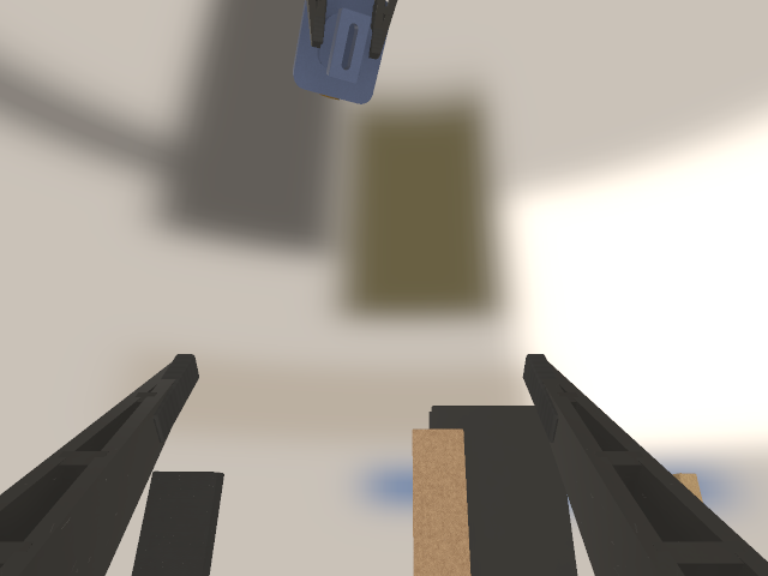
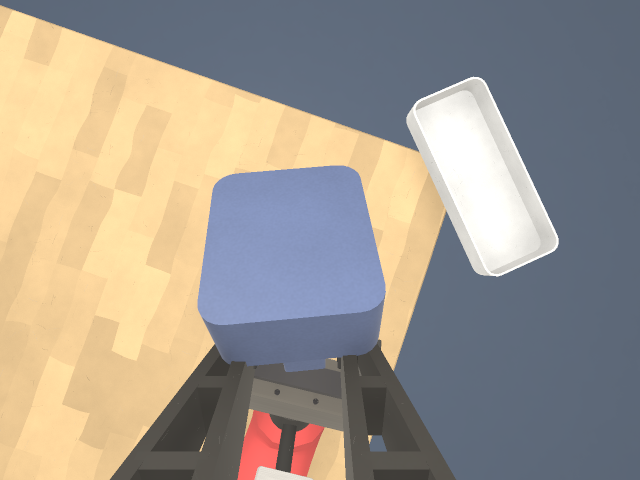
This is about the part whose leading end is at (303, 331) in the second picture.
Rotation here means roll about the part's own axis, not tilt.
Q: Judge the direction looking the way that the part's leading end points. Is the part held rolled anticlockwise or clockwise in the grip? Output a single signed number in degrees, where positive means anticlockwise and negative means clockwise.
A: 5
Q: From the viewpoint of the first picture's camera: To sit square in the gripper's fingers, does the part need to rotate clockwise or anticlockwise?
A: Anticlockwise
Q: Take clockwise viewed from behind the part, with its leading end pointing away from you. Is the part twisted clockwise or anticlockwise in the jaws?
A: Anticlockwise
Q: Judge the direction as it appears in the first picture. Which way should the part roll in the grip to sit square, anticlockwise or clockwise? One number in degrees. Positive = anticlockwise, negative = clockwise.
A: 5
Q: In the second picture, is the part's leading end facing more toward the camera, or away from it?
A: Away
